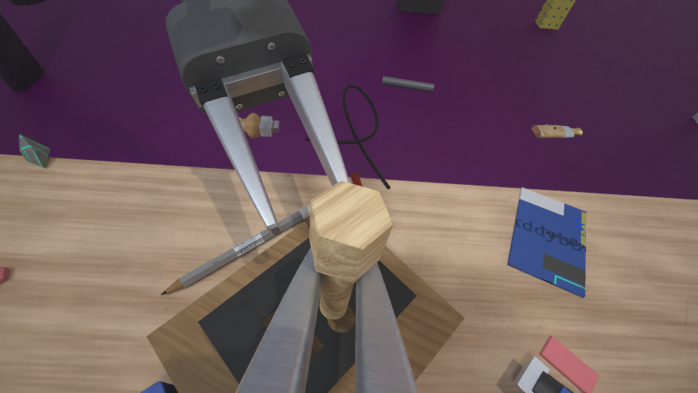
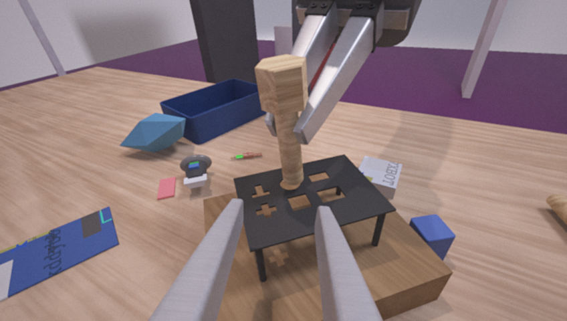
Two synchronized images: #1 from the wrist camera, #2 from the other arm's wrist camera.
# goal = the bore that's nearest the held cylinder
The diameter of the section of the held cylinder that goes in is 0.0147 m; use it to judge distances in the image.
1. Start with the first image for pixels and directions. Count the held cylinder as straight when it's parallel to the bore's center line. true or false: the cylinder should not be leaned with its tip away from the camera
false
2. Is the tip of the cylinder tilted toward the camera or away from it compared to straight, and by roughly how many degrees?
Toward the camera, 4°
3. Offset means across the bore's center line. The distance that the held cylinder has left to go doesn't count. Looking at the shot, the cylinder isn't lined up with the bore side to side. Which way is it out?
Left
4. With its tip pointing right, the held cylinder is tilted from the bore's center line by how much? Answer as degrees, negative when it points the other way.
-1
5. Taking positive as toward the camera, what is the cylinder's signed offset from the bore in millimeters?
-2.9 mm
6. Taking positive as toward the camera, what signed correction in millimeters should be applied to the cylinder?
+2.9 mm
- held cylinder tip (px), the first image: (333, 305)
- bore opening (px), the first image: (341, 317)
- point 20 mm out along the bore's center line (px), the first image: (343, 306)
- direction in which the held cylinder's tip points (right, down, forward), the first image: [-0.10, 0.64, 0.76]
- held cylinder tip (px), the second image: (293, 178)
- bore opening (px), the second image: (290, 182)
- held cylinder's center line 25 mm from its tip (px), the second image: (290, 150)
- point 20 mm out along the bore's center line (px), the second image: (289, 161)
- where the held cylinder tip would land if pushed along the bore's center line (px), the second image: (293, 187)
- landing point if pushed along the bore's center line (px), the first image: (332, 310)
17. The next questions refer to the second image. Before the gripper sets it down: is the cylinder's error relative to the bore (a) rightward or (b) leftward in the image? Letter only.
a
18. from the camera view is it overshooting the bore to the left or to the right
to the right
